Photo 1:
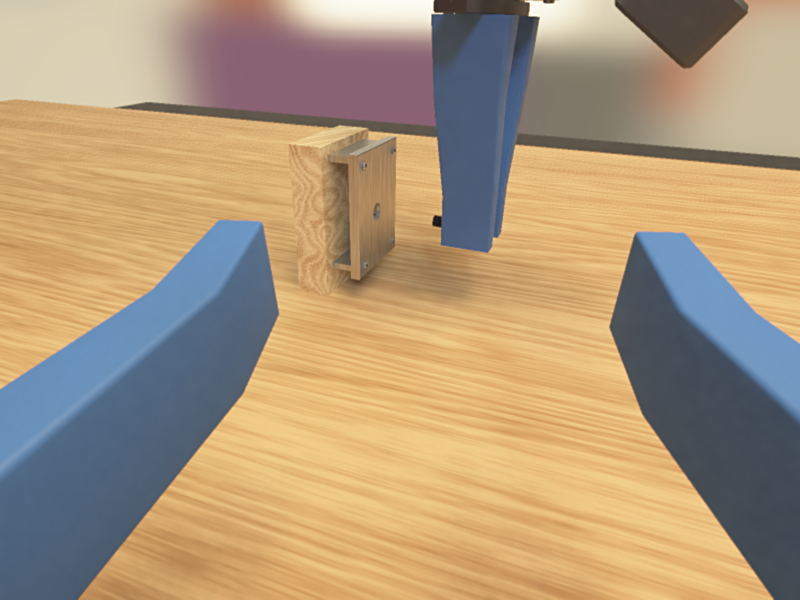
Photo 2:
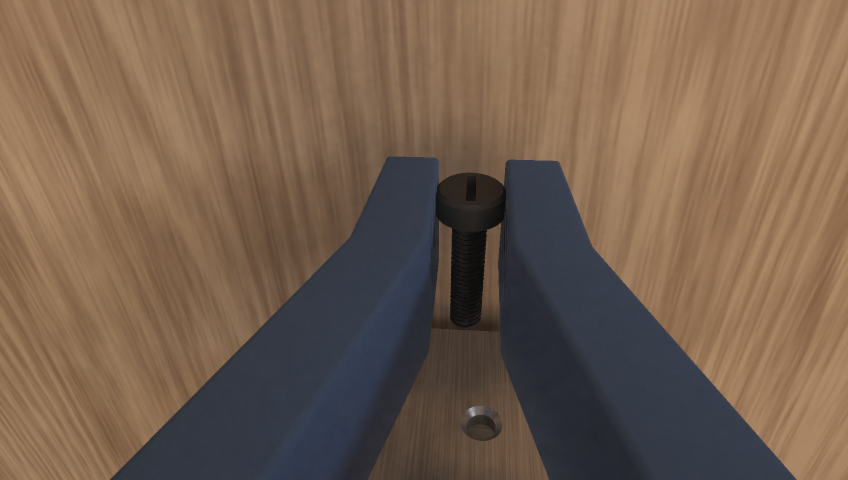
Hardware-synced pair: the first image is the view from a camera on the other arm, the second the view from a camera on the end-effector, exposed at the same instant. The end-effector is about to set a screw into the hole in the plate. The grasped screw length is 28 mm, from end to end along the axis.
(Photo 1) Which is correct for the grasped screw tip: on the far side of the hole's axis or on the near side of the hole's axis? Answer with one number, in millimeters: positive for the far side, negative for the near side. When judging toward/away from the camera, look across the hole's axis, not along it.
+4.7
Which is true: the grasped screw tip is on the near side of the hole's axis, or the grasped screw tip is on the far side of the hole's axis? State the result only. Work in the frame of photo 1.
far side
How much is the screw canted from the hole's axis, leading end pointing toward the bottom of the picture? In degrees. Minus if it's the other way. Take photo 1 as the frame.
0
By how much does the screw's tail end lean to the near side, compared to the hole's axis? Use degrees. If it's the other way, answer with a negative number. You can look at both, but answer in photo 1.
0
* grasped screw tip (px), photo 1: [433, 220]
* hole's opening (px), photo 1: [376, 211]
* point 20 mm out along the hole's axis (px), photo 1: [415, 217]
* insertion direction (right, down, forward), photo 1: [-0.93, -0.19, 0.31]
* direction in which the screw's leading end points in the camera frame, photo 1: [-0.93, -0.19, 0.32]
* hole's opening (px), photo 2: [481, 422]
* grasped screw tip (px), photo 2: [465, 318]
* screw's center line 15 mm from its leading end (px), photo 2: [468, 255]
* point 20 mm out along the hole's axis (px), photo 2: [486, 357]
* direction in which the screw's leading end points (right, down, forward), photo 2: [0.01, 0.81, 0.58]
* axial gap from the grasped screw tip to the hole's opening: 28.1 mm
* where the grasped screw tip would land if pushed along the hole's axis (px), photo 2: [461, 414]
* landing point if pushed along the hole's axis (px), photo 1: [380, 212]
